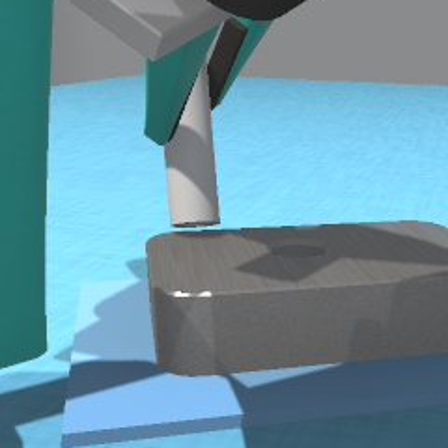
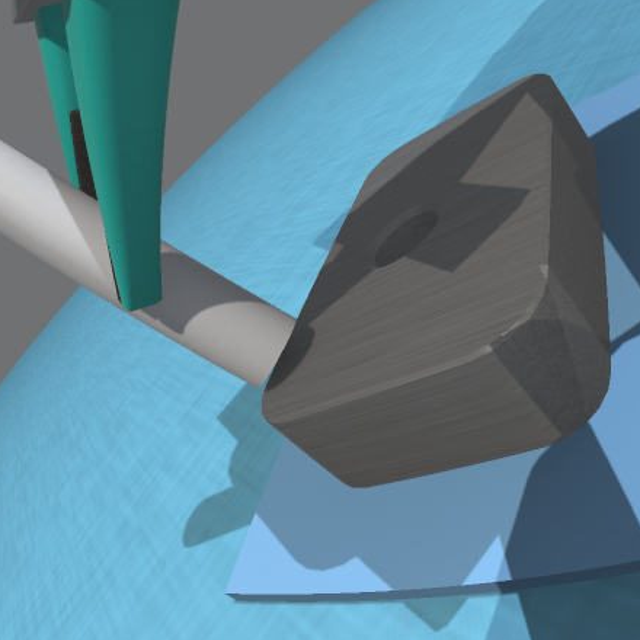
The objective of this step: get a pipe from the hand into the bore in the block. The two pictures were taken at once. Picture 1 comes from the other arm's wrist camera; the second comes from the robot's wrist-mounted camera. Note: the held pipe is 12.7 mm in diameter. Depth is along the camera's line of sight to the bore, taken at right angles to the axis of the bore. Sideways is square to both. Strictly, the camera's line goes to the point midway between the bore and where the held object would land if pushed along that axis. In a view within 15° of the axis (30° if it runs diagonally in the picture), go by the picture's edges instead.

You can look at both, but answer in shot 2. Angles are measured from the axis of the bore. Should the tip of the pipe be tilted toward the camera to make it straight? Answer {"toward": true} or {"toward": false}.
{"toward": false}
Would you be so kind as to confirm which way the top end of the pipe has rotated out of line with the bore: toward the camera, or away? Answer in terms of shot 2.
Away
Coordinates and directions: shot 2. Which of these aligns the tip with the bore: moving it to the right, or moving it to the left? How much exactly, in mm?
28.4 mm right
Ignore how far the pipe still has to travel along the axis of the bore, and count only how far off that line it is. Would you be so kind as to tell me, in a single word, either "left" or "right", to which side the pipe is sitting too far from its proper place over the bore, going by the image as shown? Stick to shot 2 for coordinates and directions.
left
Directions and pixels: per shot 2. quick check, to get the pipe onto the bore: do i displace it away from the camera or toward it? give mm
away from the camera, 6.2 mm
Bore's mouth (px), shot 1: [298, 247]
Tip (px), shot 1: [195, 224]
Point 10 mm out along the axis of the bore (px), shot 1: [298, 207]
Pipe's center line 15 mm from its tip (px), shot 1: [190, 166]
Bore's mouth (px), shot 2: [401, 233]
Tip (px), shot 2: [276, 353]
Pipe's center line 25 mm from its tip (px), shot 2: [140, 274]
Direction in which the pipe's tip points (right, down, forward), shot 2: [0.84, 0.50, 0.23]
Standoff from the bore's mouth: 2.4 mm
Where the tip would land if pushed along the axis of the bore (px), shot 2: [287, 363]
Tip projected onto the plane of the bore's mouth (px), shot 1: [195, 233]
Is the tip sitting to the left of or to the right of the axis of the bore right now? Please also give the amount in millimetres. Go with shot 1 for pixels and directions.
25.6 mm left
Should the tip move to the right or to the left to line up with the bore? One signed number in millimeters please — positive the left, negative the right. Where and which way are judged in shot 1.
-25.6
